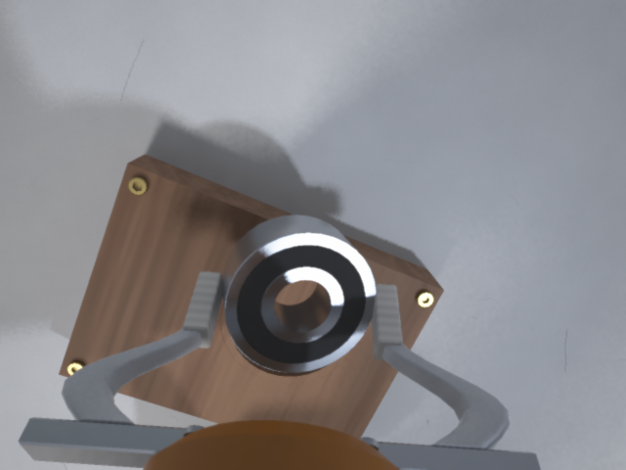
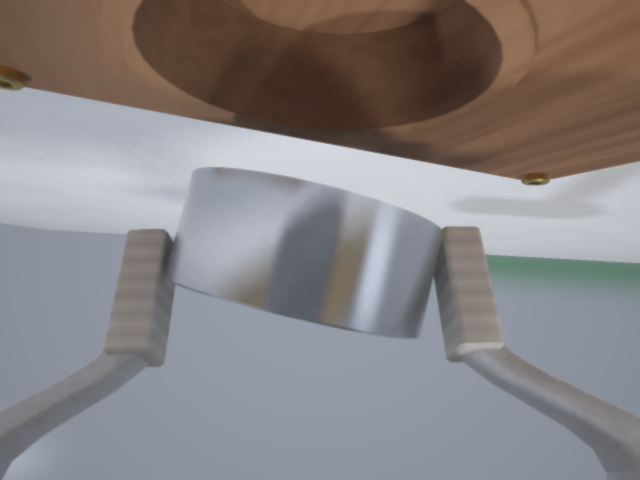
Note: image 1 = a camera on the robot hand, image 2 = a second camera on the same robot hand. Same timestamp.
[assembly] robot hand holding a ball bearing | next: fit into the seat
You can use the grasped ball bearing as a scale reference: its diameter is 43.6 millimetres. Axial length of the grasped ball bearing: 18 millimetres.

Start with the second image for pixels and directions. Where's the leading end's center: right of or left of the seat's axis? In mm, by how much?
1.5 mm right
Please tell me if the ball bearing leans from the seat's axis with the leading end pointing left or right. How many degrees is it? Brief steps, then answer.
Leading end at (317, 207)
10 mm back along its center line: (303, 263)
If it were straight, that would be at (312, 264)
The difference has a component of 9.1 px left
At about 5.77 px/mm, that's 9.1 / 5.77 = 1.6 mm
Its back end leans asin(1.6 / 10) = 9° that way, so its leading end points right
Answer: 9° right
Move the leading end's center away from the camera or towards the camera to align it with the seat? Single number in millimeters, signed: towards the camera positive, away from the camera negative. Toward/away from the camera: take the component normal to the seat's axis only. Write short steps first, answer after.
The second image: leading end at (317, 207), seat at (317, 73)
The first image: leading end at (292, 281), seat at (291, 323)
Let g be the gap along the axis, d the offset away from the second image's camera, and s the offset to the right in the second image
s ≈ 1.5 mm
In the second image it looks 22.0 mm out along the axis: 0.91 g + 0.41 d - 0.01 s = 22.0
In the first image it looks -13.2 mm out along the axis: 0.49 g - 0.87 d - 0.08 s = -13.2
Solving: g = 13.9 mm, d = 22.9 mm
Answer: 22.9
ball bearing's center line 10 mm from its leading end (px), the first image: (298, 294)
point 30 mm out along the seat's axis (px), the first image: (293, 373)
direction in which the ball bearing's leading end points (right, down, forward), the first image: [-0.22, -0.31, 0.92]
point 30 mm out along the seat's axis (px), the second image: (299, 308)
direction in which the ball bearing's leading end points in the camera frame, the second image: [0.23, -0.97, 0.08]
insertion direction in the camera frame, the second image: [0.08, -0.99, 0.08]
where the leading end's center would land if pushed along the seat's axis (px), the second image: (323, 130)
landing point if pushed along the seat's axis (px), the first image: (291, 264)
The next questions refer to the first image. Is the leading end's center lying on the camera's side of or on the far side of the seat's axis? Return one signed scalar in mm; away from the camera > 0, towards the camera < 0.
-22.8
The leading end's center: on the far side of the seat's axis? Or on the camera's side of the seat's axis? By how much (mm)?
22.8 mm to the camera's side
